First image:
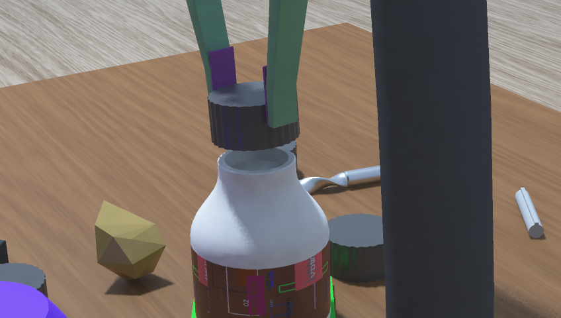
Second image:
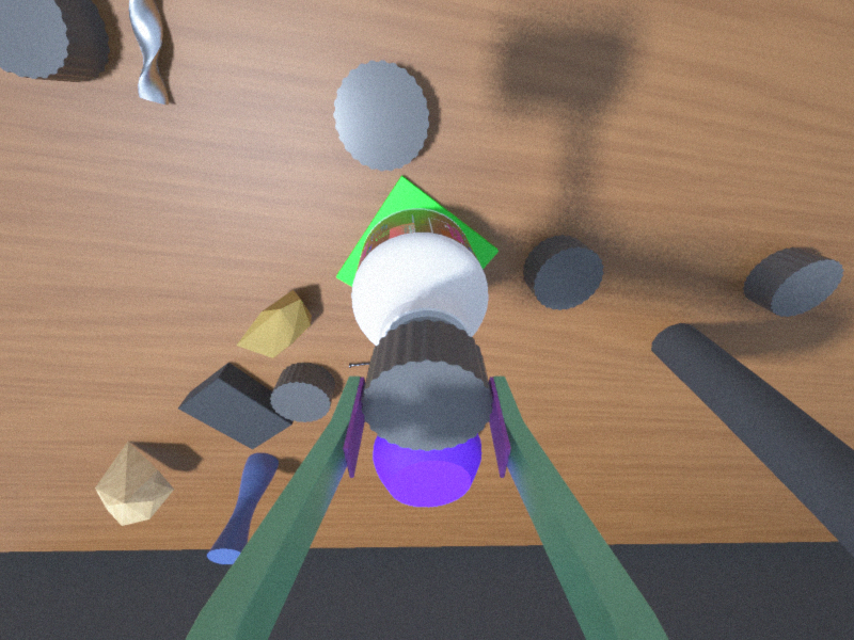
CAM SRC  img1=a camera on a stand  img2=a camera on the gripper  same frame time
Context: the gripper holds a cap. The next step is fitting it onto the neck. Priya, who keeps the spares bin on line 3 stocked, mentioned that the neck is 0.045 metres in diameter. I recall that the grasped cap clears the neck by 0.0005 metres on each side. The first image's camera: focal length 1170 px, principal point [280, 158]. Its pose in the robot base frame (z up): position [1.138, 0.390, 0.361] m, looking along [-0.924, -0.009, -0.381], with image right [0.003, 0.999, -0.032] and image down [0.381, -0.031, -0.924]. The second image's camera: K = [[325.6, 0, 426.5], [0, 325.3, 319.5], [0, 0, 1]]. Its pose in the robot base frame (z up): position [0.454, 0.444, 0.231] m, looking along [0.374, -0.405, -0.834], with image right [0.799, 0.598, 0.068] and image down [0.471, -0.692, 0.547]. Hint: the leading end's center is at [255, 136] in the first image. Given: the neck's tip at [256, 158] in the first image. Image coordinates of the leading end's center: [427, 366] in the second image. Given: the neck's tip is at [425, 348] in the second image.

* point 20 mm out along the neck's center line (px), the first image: [255, 125]
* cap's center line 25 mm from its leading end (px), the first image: [252, 94]
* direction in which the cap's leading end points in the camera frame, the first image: [0.07, 0.94, 0.33]
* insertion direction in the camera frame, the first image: [0.03, 0.92, 0.38]
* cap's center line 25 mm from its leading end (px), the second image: [427, 409]
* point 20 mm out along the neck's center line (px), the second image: [428, 377]
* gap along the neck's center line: 13.3 mm
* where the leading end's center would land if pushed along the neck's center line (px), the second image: [425, 348]
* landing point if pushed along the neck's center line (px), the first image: [256, 158]
